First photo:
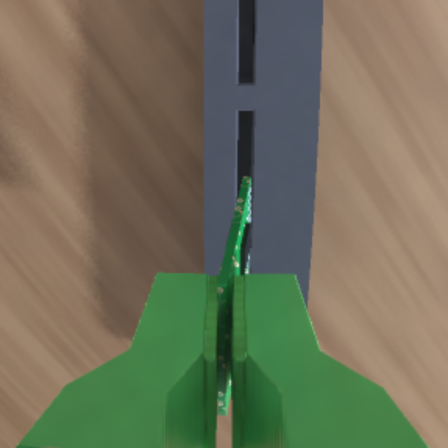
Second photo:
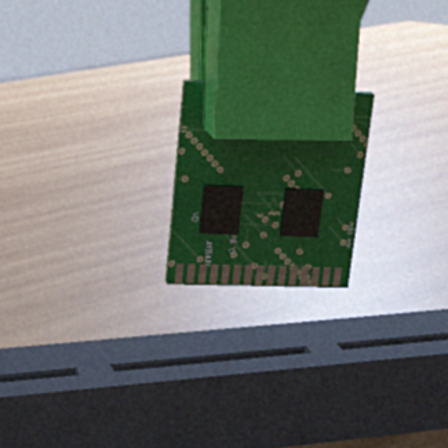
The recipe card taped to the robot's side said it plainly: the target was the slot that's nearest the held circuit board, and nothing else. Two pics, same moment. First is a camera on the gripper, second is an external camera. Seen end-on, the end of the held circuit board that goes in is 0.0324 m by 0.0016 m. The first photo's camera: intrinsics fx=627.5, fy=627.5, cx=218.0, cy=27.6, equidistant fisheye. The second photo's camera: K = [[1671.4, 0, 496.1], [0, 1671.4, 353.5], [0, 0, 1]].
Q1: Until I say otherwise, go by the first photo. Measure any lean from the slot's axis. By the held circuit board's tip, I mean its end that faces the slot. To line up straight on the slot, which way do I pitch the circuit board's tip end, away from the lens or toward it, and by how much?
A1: Away from the lens, 5.6°
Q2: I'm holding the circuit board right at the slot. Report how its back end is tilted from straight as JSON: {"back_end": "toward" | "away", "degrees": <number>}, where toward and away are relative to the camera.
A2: {"back_end": "away", "degrees": 5.6}
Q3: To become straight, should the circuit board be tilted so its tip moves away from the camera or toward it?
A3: It should be tilted so its tip moves away from the camera.
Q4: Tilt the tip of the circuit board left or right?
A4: Left
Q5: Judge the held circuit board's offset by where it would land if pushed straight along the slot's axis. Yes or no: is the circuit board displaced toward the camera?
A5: No
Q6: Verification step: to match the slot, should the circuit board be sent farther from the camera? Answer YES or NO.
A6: NO
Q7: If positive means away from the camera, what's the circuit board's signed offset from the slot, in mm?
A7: +9 mm
